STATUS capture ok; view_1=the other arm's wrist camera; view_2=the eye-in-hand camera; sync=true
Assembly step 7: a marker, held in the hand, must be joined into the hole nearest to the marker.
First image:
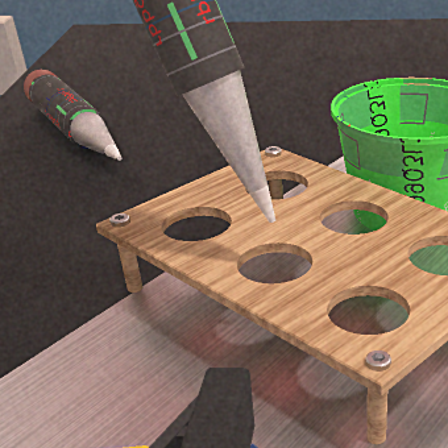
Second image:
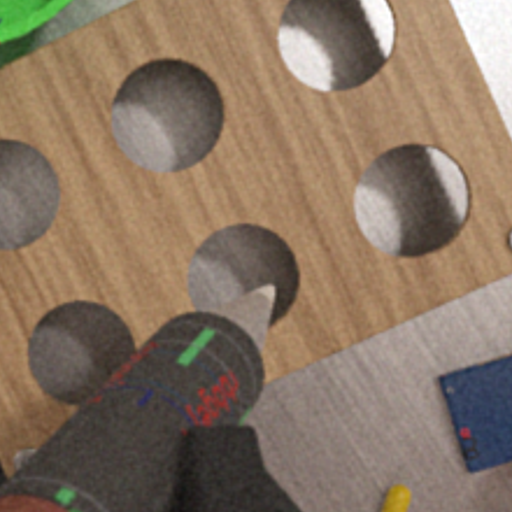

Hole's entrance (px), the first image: (274, 262)
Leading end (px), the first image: (272, 221)
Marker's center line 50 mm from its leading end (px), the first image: (191, 37)
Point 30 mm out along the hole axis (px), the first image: (267, 165)
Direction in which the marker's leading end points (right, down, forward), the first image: [0.37, 0.86, 0.36]
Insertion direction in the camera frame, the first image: [0.01, 0.80, 0.60]
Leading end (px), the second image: (270, 289)
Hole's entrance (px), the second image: (243, 279)
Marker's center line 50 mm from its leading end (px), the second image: (181, 397)
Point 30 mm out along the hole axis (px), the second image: (260, 292)
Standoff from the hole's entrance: 15.2 mm
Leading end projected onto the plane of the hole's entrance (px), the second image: (260, 283)
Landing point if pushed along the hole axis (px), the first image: (276, 268)

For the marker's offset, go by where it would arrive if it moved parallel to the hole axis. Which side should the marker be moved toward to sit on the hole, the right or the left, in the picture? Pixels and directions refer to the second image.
left

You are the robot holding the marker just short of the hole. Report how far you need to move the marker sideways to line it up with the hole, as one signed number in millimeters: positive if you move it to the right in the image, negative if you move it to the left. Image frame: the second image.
-3.3 mm

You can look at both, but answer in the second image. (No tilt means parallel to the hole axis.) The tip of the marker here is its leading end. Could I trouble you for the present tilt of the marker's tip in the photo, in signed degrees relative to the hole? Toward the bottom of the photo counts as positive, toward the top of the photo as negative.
-13.9°

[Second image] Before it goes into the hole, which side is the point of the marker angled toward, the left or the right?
It's angled toward the right.

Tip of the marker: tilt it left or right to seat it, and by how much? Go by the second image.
Left by 20.5°
